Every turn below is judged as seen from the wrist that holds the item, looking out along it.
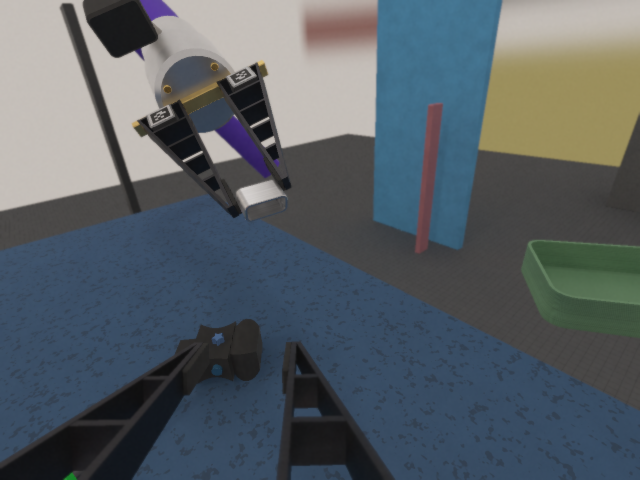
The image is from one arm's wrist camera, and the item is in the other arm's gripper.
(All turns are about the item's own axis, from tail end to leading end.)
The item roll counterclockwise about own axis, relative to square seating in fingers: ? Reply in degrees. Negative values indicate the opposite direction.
16

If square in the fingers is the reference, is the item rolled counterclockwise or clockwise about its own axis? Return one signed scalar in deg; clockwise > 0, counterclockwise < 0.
-16
